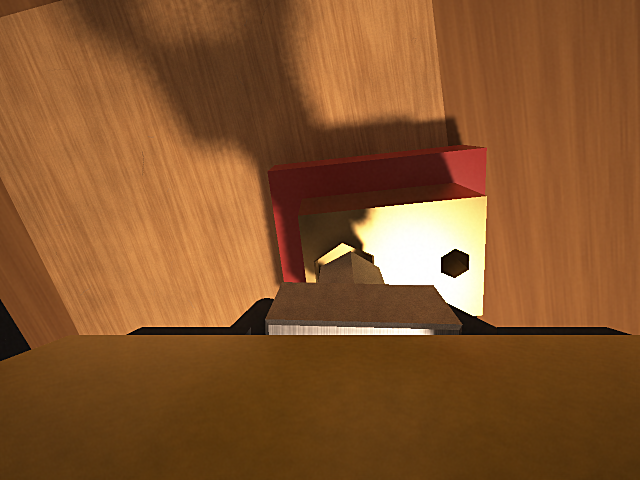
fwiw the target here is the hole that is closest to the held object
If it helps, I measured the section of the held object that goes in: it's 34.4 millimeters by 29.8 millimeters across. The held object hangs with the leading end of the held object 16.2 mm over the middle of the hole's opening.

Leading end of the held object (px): (349, 283)
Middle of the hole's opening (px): (345, 274)
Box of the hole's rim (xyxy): [316, 245, 373, 301]
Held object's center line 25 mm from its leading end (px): (351, 302)
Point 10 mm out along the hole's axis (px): (346, 281)
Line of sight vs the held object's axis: 20°
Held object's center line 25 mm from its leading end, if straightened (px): (354, 306)
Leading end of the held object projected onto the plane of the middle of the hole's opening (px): (347, 270)
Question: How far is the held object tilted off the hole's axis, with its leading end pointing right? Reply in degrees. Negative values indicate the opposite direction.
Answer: 2
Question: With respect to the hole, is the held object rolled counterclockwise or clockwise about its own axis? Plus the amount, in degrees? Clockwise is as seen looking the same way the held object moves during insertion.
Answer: 6° clockwise
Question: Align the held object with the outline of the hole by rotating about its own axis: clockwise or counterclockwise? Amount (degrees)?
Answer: 6° counterclockwise
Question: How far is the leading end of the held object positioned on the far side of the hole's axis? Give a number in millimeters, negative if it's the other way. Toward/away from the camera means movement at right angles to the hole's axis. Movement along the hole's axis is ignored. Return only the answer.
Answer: -2.0
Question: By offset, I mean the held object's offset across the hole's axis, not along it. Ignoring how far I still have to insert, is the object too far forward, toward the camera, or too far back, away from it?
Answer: It's too far forward.
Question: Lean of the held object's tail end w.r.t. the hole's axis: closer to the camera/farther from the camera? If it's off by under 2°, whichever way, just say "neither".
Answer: Closer
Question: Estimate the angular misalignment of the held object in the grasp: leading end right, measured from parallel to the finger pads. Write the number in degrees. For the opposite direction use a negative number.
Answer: 3
